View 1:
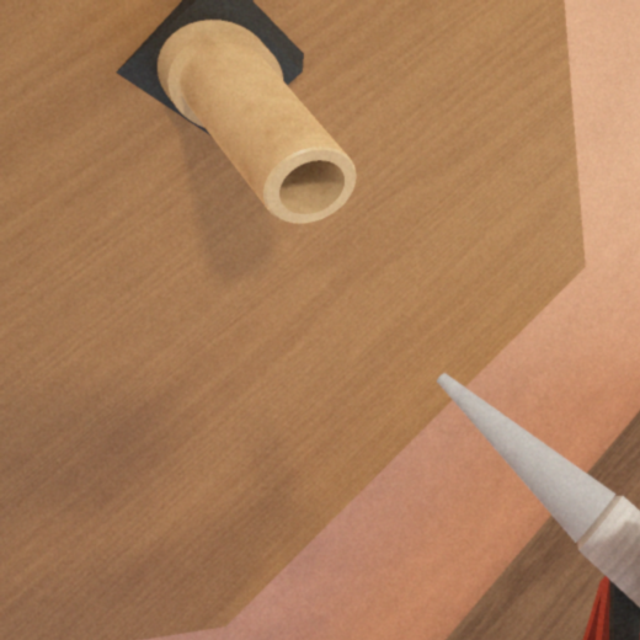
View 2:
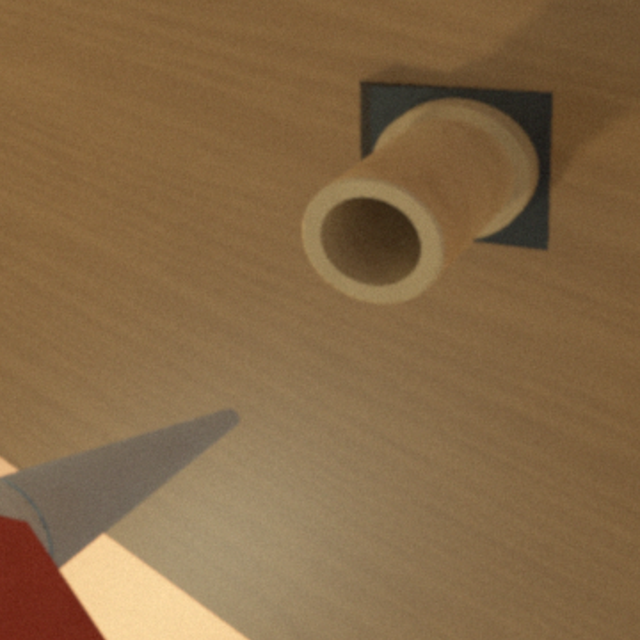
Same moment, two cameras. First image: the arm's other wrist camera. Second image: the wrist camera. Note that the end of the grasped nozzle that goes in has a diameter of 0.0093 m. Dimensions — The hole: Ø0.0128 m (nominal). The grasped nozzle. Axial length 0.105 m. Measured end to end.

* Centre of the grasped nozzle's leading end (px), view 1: [441, 377]
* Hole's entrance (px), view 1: [313, 188]
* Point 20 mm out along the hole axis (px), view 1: [369, 257]
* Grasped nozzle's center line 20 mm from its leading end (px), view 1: [531, 459]
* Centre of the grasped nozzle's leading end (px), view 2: [231, 417]
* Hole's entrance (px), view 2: [369, 241]
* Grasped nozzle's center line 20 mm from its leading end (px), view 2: [109, 480]
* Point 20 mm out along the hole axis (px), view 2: [311, 292]
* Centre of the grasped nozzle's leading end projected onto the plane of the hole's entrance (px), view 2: [391, 265]
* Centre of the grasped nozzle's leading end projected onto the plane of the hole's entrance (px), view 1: [292, 190]
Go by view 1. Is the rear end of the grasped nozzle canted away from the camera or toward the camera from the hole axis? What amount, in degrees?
4° away
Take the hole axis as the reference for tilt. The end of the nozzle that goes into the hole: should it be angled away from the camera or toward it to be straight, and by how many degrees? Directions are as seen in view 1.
Away from the camera, 4°
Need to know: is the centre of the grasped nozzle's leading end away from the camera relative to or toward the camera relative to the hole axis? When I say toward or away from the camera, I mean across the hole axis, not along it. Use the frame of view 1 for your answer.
Toward
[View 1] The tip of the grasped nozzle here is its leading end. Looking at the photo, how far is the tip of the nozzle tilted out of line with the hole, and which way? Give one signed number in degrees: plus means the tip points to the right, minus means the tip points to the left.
-8°
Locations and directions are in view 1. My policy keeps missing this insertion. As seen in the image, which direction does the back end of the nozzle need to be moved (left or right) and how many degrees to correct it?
Left, 8 degrees
